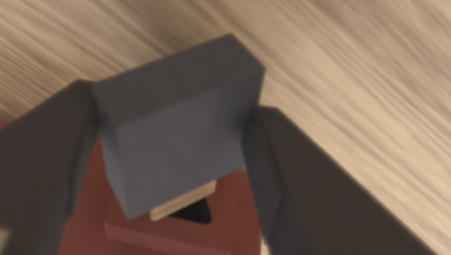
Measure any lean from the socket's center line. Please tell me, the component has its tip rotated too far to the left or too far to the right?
Too far to the right.
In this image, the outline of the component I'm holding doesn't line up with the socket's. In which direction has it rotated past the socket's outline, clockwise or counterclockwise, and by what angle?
Counterclockwise, 39°.
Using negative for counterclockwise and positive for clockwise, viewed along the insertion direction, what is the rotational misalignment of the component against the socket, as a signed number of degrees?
-39°
